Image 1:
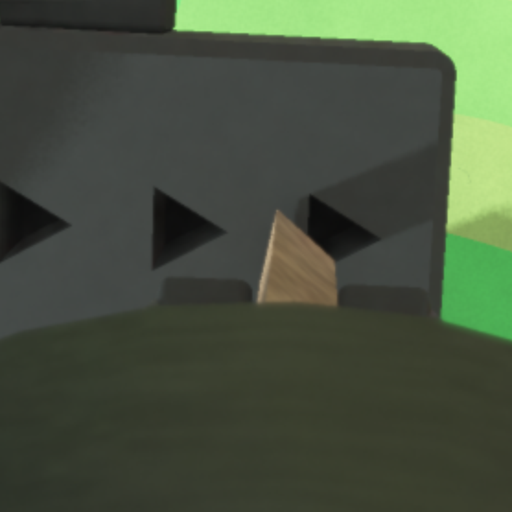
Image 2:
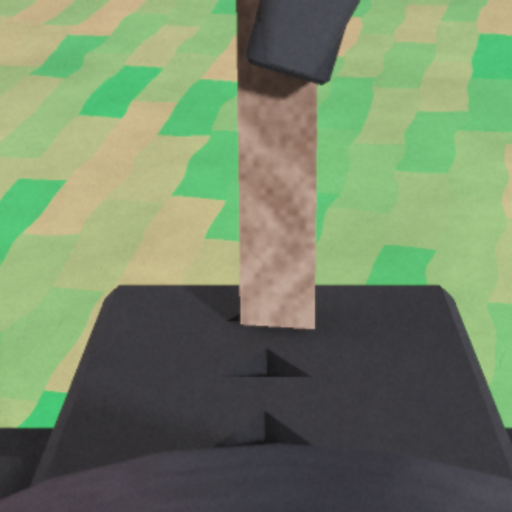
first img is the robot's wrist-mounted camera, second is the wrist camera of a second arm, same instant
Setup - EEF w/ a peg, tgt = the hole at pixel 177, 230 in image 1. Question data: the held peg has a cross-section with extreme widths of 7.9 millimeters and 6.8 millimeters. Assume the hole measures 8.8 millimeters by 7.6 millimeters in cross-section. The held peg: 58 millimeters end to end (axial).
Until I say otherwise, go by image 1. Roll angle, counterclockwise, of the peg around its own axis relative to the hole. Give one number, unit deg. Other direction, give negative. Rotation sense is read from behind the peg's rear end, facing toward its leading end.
-10
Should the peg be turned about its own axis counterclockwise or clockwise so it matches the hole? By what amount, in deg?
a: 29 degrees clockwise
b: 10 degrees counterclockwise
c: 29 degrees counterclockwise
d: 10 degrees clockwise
b
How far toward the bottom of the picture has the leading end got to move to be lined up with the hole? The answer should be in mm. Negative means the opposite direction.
-2.1
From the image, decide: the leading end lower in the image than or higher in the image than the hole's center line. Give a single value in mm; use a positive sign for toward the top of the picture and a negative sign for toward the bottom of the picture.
-2.1
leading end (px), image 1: (290, 251)
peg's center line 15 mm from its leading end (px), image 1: (288, 283)
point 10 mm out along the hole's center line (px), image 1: (168, 249)
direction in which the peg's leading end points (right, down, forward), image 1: [-0.04, -0.20, 0.98]
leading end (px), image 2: (281, 319)
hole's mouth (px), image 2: (265, 366)
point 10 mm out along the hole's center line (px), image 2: (265, 268)
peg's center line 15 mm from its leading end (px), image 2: (281, 179)
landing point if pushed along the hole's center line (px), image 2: (281, 326)
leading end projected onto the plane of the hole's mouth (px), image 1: (290, 249)
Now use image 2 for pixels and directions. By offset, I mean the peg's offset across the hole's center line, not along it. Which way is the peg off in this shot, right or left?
It's off to the right.
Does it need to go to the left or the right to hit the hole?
left
